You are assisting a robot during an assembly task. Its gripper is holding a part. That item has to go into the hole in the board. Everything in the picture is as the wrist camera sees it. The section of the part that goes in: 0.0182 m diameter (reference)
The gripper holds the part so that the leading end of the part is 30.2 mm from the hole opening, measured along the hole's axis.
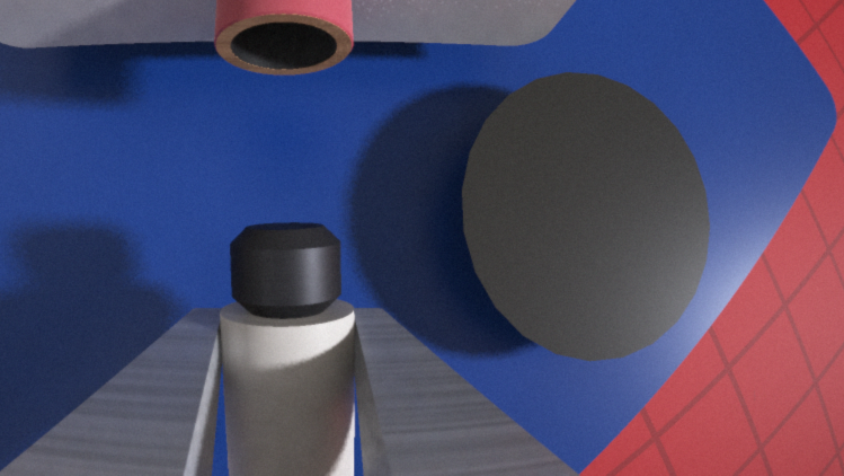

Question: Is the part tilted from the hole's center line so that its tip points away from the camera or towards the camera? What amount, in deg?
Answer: Towards, 15 degrees
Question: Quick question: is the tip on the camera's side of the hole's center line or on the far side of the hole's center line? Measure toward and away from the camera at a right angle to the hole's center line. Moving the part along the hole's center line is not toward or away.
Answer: Far side
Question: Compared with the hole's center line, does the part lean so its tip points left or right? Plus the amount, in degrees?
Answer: Left, 2 degrees
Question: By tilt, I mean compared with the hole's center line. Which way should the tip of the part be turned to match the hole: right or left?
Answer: Right
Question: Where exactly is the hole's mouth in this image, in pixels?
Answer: (283, 47)
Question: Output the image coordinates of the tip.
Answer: (284, 226)
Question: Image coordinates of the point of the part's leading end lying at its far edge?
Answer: (284, 222)
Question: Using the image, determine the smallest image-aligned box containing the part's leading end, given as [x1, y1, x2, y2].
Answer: [246, 222, 323, 230]
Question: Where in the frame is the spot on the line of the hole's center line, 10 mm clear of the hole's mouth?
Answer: (283, 101)
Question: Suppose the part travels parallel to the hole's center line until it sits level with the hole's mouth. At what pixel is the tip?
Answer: (285, 57)
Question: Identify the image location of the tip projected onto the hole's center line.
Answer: (283, 221)
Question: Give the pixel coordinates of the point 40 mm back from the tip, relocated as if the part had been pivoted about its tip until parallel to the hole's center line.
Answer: (284, 469)
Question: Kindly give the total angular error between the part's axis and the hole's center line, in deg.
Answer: 15 degrees
